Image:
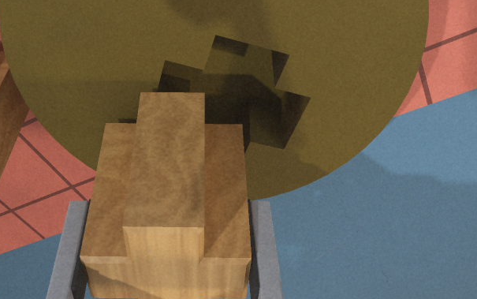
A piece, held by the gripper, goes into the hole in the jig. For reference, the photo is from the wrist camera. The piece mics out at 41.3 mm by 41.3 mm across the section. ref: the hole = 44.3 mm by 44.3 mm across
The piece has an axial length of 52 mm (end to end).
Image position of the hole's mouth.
(228, 108)
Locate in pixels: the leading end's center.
(174, 143)
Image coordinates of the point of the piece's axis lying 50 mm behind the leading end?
(167, 276)
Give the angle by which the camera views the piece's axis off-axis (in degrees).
42°
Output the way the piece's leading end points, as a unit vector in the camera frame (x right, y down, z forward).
[0.01, -0.75, 0.66]
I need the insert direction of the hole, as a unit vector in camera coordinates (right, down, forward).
[0.05, -0.74, 0.67]
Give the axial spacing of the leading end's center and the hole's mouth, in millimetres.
3.7 mm
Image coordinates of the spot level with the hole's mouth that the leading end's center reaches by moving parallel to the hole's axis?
(175, 136)
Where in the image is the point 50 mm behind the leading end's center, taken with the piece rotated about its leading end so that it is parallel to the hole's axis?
(159, 274)
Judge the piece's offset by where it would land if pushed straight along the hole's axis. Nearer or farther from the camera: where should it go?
nearer
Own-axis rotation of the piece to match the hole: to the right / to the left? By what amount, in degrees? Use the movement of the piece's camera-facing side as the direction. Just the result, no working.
right, 15°
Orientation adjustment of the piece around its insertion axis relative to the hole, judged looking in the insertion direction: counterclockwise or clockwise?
clockwise
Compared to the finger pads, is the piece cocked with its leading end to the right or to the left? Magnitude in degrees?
right, 1°
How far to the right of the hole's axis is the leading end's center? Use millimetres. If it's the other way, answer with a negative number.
-15.9
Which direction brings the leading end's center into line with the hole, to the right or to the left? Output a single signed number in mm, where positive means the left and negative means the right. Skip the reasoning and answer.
-15.9
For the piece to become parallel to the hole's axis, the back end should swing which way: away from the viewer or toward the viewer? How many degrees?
toward, 1°
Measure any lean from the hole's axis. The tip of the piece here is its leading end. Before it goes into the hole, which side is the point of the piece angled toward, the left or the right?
It's angled toward the left.
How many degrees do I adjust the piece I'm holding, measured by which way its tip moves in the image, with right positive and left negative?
2°
